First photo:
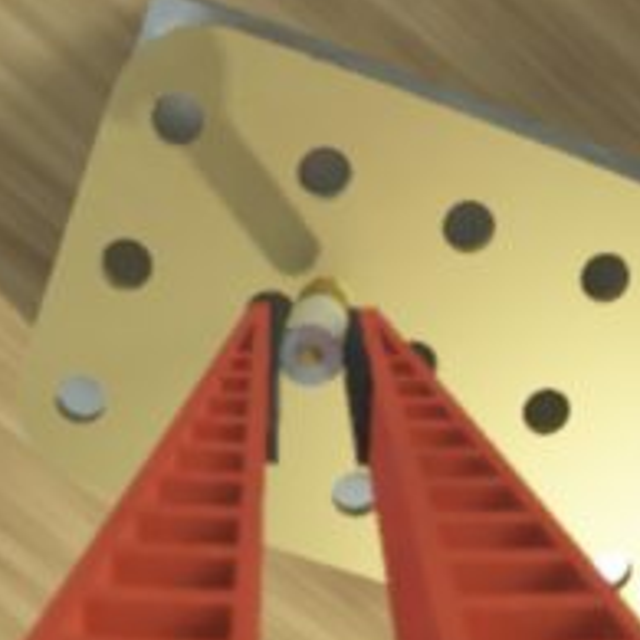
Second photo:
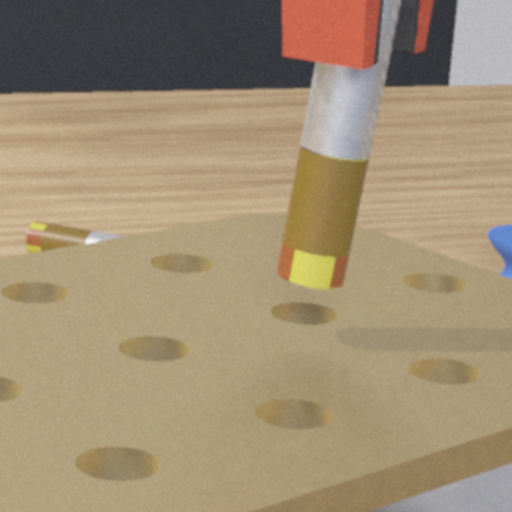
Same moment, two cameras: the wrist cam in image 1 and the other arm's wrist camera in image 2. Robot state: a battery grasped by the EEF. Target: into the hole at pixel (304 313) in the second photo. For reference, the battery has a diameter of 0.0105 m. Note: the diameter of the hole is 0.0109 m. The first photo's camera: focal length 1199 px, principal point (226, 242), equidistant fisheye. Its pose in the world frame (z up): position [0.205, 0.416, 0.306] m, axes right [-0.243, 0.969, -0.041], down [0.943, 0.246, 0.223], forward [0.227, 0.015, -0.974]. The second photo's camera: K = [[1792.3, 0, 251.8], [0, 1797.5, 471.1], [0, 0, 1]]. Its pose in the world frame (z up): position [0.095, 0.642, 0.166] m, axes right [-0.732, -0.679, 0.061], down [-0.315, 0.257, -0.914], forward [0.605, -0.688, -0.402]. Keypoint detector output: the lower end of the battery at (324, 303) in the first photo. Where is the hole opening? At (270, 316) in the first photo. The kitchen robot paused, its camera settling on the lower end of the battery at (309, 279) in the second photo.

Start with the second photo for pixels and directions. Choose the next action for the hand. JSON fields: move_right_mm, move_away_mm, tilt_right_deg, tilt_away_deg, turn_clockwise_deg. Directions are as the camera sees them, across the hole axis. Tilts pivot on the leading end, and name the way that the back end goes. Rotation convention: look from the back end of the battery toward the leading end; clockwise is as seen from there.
{"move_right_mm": -0.4, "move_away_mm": 11.7, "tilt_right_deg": -7, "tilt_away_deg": -2, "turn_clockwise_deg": 0}
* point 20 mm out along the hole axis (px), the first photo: (269, 346)
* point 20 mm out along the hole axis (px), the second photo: (313, 191)
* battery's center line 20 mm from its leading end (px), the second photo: (334, 151)
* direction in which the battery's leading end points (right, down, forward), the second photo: [-0.18, 0.91, 0.36]
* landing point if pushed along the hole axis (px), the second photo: (305, 337)
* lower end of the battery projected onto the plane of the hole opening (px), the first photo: (322, 290)
